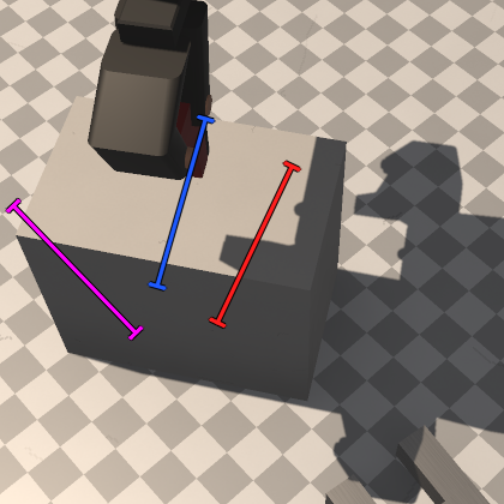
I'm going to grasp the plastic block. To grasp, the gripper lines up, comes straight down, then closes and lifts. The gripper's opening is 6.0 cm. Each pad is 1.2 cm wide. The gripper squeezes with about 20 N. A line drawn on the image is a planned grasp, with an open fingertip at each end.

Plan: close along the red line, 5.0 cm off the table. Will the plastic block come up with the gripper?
Yes
